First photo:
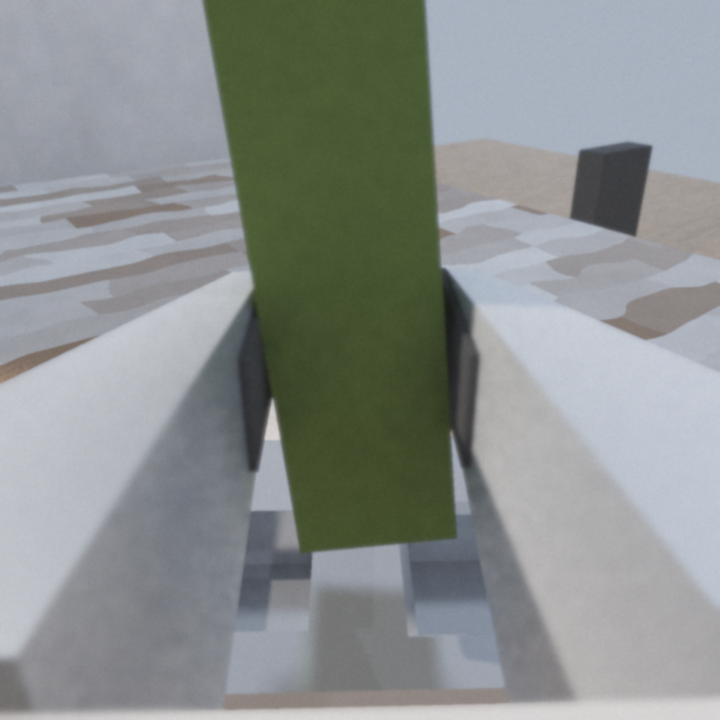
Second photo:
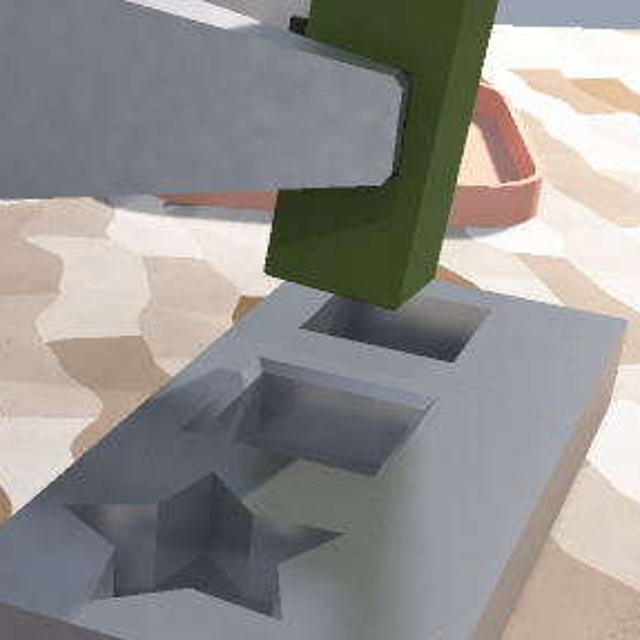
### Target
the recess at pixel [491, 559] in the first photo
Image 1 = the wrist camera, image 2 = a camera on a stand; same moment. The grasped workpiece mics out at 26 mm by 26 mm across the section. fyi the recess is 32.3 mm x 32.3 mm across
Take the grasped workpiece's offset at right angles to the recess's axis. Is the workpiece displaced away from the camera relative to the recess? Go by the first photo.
No
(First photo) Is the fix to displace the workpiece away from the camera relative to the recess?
Yes
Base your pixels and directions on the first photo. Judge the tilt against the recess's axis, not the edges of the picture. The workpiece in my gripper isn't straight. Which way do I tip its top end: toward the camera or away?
Toward the camera.
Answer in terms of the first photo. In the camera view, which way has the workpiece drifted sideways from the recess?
To the left
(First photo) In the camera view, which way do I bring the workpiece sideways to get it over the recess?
To the right
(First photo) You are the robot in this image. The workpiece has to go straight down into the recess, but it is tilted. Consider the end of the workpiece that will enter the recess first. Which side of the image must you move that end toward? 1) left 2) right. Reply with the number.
1
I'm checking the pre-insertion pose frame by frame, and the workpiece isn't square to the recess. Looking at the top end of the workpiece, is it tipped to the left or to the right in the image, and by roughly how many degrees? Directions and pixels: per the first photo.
To the left, about 6.0°
